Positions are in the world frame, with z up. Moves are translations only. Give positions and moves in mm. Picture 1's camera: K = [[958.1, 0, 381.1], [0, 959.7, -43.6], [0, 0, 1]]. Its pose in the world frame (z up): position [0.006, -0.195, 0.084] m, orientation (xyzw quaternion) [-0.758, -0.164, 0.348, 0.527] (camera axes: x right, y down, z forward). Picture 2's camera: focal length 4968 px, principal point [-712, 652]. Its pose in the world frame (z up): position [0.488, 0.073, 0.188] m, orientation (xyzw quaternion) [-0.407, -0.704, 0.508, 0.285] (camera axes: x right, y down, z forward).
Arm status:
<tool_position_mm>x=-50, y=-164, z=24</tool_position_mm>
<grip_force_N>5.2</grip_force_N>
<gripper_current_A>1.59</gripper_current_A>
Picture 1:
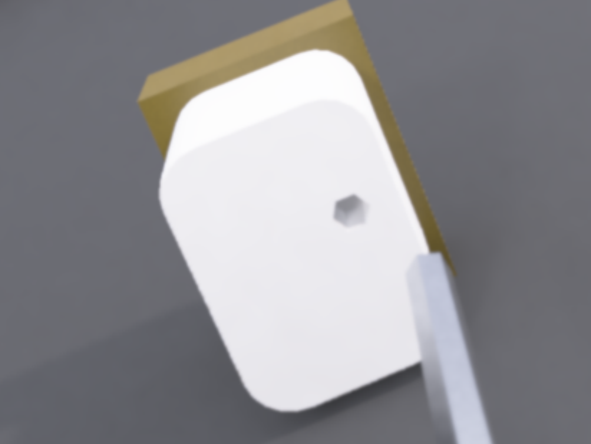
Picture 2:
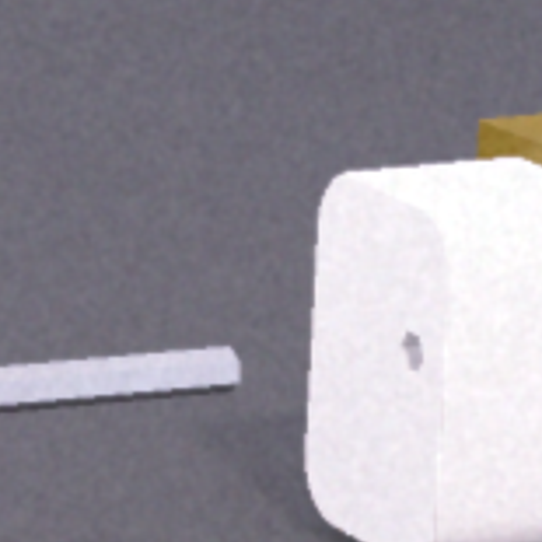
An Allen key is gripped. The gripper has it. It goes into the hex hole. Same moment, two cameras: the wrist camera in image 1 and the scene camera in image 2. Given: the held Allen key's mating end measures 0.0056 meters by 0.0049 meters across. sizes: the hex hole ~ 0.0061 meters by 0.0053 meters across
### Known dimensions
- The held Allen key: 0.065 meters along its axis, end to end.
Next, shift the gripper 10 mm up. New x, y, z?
x=-50, y=-164, z=34

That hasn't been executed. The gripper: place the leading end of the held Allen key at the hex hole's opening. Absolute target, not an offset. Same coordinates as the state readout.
x=-78, y=-150, z=21
